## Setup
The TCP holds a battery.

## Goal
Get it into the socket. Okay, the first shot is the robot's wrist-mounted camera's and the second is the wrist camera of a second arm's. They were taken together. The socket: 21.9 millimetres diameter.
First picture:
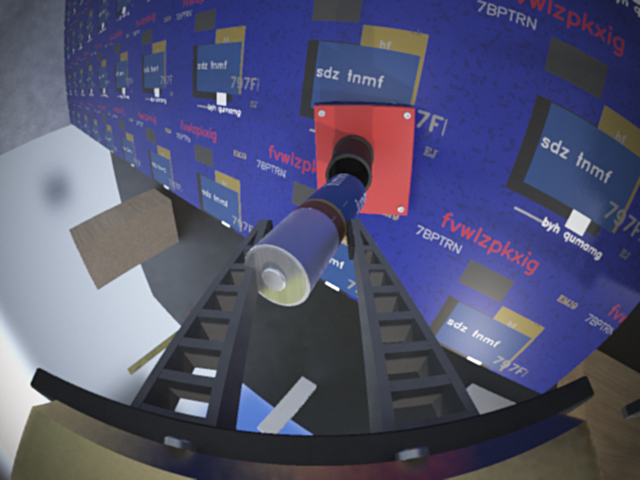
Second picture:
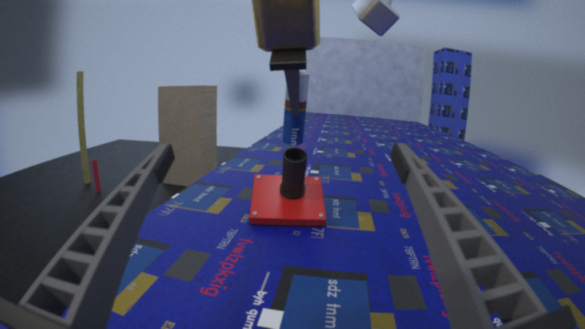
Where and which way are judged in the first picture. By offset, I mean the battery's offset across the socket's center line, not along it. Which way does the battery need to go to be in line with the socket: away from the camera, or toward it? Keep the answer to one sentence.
It needs to go toward the camera.
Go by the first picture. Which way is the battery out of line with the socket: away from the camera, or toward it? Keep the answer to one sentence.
It is out of line away from the camera.
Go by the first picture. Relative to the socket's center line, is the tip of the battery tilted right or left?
Right
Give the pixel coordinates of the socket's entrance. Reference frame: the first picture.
(348, 176)
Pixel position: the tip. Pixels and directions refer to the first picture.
(345, 194)
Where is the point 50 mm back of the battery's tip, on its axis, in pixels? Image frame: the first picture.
(303, 243)
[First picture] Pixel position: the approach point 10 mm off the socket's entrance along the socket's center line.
(347, 182)
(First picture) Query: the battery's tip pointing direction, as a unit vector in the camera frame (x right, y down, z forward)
[0.36, -0.47, 0.81]
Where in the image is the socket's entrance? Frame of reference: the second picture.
(295, 154)
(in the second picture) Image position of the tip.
(292, 141)
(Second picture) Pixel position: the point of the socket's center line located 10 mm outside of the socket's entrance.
(296, 146)
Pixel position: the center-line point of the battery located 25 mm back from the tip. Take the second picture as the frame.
(294, 117)
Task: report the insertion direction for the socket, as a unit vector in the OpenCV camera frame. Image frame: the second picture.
[-0.06, 0.78, 0.63]
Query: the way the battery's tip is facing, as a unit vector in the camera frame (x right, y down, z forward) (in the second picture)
[-0.07, 0.89, 0.46]
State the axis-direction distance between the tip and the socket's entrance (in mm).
16.0 mm
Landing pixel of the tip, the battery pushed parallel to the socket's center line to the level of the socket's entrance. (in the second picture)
(291, 154)
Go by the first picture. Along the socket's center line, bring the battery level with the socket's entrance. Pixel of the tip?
(347, 183)
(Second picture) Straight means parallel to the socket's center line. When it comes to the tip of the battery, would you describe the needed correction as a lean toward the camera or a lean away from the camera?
Away
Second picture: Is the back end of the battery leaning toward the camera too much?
No
